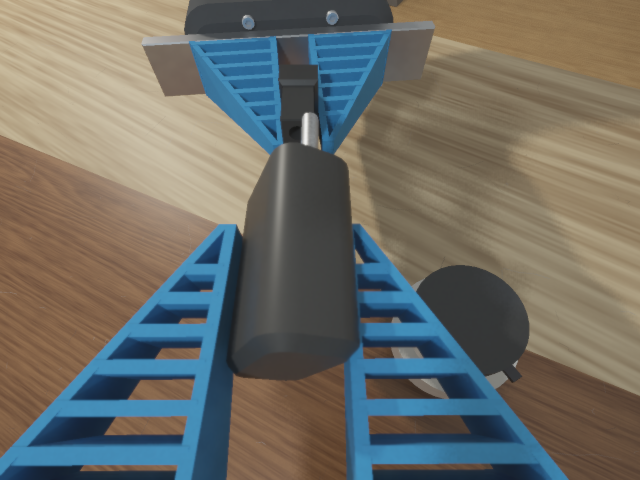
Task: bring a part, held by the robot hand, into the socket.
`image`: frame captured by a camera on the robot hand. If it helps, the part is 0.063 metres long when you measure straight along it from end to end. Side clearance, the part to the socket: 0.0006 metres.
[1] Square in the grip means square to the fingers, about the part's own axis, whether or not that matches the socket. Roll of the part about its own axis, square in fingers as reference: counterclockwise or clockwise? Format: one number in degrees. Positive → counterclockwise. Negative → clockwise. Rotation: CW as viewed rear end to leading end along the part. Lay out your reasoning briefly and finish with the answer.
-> Across its leading end, its midline runs from (290, 140) to (303, 145)
Square in the fingers, that would run from (289, 142) to (303, 142)
So it's rolled about 26° clockwise
Answer: -26
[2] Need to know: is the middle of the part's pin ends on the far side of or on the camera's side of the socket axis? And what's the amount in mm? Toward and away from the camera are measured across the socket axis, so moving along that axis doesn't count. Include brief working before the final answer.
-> Leading end at (296, 142), socket at (299, 155)
Gap along the axis ≈ 8.2 mm
Pushed straight in, it lands at (297, 123)
Its miss has a component of 31.4 px towards the camera
Scale that way ≈ 2.41 px/mm
Offset = 31.4 / 2.41 = 13.0 mm
Answer: Camera's side, 13.0 mm
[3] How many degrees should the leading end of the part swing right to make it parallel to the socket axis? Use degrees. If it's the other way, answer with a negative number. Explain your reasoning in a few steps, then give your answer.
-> Leading end at (296, 142)
50 mm back along its center line: (289, 306)
If it were straight, that would be at (289, 306)
The difference has a component of 0.0 px right
At about 4.69 px/mm, that's 0.0 / 4.69 = 0.0 mm
Its rear end leans asin(0.0 / 50) = 0° that way
Answer: 0
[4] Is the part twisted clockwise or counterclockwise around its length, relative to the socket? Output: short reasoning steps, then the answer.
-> Across its leading end, its midline runs from (290, 140) to (303, 145)
Matched to the socket, that would run from (289, 142) to (303, 142)
So it's rolled about 26° clockwise
Answer: Clockwise
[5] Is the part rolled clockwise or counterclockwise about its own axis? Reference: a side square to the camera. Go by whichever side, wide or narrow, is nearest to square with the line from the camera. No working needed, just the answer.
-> Clockwise
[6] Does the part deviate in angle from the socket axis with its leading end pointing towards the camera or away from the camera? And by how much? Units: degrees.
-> 0°
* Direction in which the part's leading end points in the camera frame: [0.00, -0.85, 0.52]
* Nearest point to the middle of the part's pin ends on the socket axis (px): (298, 173)
